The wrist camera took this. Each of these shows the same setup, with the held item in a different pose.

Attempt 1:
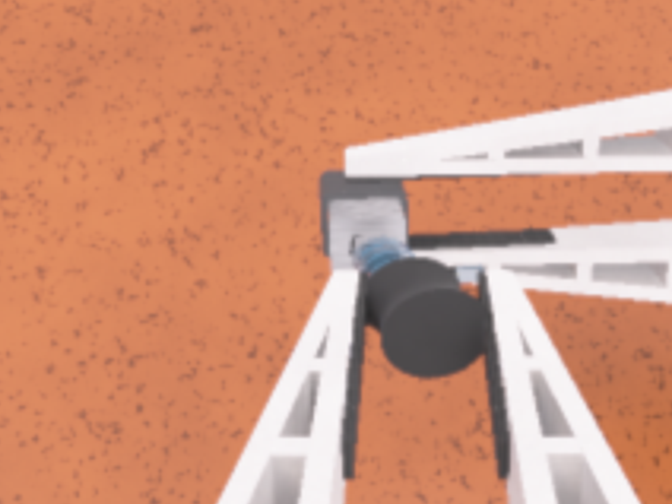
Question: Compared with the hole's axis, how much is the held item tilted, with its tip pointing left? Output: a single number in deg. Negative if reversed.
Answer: 9
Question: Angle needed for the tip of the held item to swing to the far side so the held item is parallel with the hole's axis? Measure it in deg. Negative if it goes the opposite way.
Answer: -4
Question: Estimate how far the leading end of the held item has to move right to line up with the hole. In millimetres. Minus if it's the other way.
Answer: 0
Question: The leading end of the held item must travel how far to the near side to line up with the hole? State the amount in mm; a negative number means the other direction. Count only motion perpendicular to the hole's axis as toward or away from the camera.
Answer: -2
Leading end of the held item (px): (370, 242)

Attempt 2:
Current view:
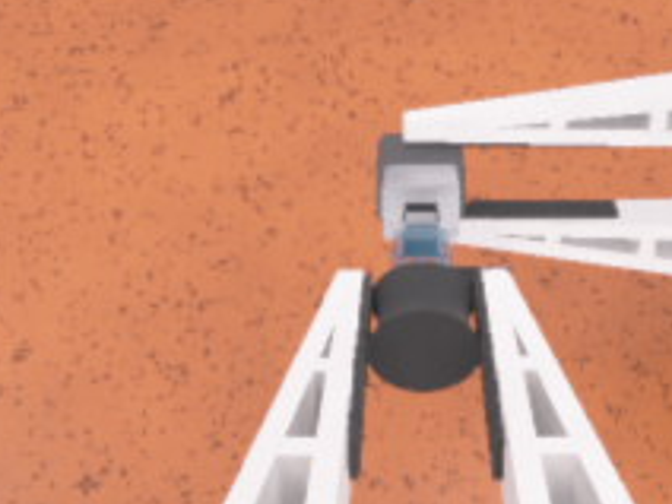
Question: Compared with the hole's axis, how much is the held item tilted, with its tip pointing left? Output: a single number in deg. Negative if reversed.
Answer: 0
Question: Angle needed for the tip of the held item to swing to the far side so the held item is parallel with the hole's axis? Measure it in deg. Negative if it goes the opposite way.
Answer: 0
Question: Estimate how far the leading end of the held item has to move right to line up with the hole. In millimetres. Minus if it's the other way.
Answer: 0
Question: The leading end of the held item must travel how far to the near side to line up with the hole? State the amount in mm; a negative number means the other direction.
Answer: 0
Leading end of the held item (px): (421, 219)

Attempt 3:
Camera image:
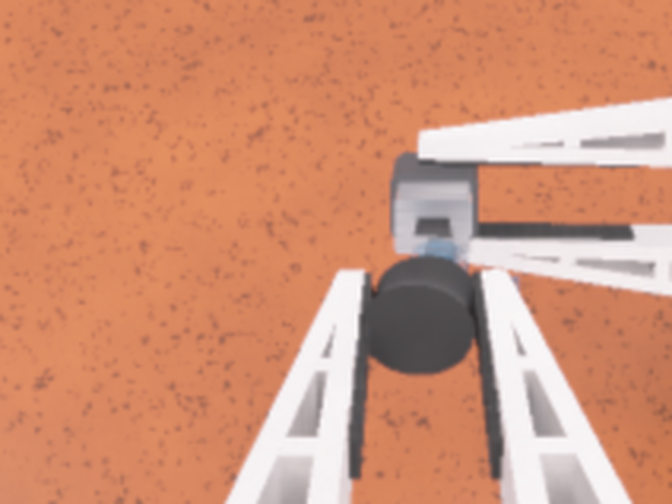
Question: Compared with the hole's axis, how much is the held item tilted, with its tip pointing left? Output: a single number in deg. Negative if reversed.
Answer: -4
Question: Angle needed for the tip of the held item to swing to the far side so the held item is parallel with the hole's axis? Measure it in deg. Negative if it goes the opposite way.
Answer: -7
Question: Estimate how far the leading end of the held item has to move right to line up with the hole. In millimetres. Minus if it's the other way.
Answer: -2
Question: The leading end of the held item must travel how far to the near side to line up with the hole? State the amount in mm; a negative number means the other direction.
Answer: 2
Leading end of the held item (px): (443, 246)

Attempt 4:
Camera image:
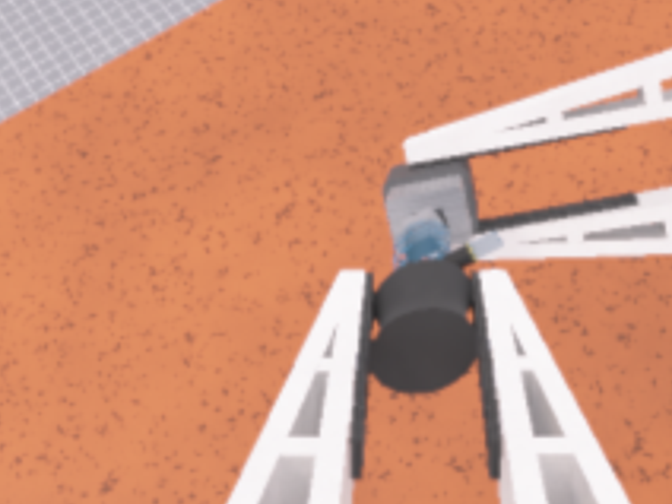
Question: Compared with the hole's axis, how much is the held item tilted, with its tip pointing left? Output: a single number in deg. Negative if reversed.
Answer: 4
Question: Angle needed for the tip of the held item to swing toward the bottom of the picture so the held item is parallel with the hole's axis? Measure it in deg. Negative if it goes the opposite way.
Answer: 10
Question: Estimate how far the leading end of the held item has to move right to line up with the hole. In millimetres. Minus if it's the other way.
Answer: 1
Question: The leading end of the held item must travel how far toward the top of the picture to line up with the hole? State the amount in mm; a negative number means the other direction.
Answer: -1
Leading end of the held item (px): (421, 219)

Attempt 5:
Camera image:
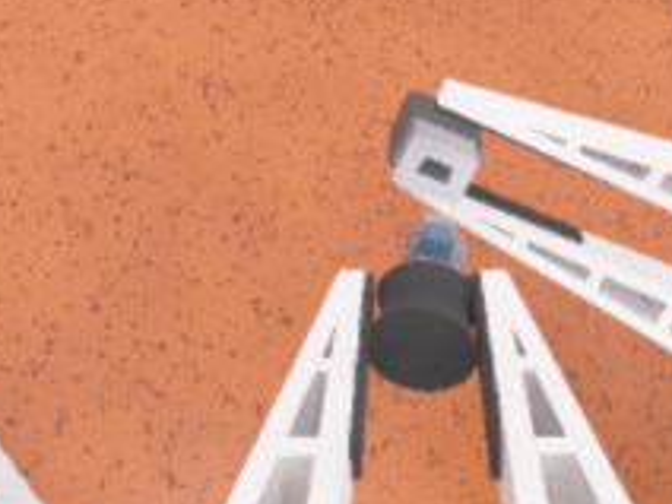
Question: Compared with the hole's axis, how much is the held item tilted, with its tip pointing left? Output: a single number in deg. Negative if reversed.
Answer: -5
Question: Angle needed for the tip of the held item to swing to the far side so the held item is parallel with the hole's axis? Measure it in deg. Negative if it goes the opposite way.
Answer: -1
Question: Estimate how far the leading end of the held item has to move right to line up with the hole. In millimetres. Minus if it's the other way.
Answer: 0
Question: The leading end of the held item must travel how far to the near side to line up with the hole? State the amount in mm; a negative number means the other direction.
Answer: 2
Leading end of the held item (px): (438, 221)

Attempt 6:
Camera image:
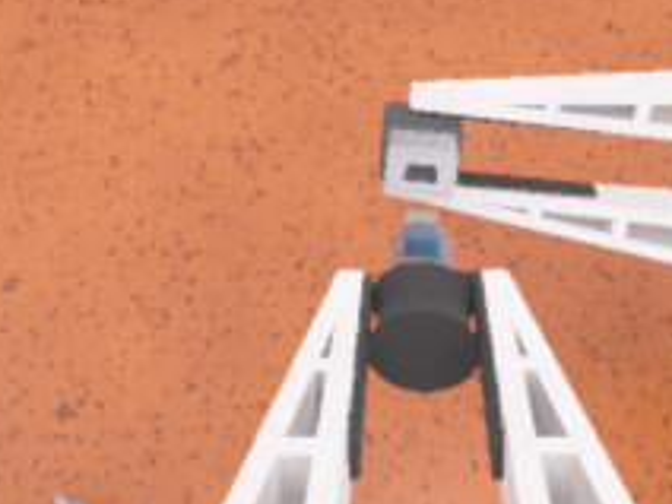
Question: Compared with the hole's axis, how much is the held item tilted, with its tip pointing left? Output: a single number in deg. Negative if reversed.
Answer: 0
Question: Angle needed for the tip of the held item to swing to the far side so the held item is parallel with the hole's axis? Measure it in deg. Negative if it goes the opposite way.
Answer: 0
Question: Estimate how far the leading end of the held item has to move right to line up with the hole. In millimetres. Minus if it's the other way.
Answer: 0
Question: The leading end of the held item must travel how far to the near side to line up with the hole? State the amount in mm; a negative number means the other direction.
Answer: 0
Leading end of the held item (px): (421, 219)

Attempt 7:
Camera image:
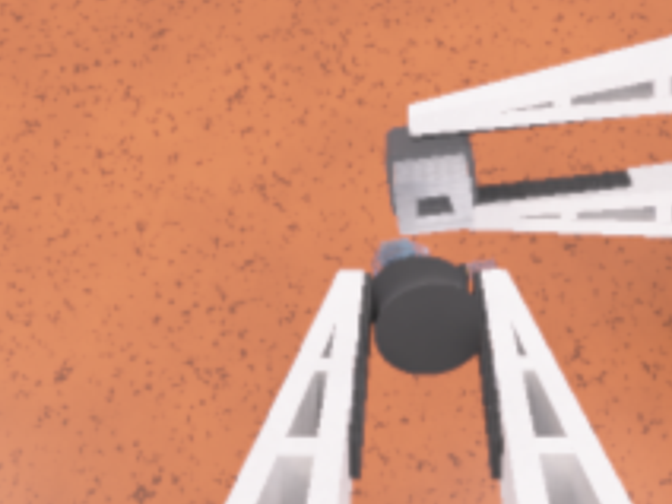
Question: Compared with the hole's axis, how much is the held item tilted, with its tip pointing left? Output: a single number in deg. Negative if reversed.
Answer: 7
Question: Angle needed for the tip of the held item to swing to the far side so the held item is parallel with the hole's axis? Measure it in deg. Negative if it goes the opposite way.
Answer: -13
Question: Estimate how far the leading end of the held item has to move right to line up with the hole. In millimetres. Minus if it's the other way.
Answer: 7
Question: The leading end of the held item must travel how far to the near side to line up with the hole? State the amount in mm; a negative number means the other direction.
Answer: 5
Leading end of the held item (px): (394, 247)

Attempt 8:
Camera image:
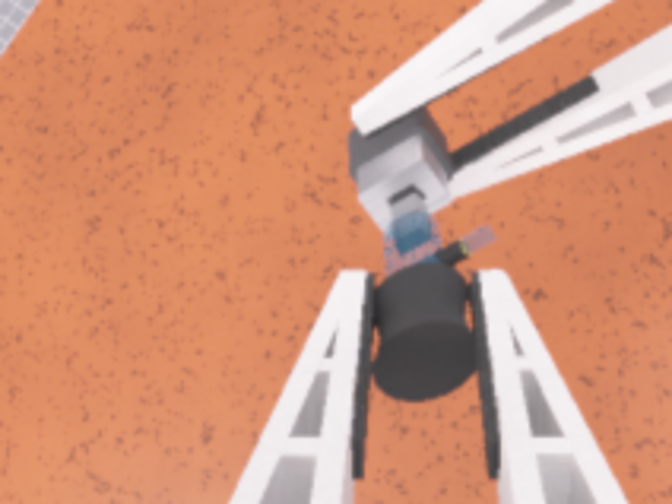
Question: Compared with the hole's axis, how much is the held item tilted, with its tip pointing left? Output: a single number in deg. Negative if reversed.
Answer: 0
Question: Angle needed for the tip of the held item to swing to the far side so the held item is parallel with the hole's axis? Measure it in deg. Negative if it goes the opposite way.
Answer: 0
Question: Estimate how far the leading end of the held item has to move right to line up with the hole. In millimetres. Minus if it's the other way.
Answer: 0
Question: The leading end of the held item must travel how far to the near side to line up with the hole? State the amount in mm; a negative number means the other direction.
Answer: 0
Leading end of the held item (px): (407, 205)
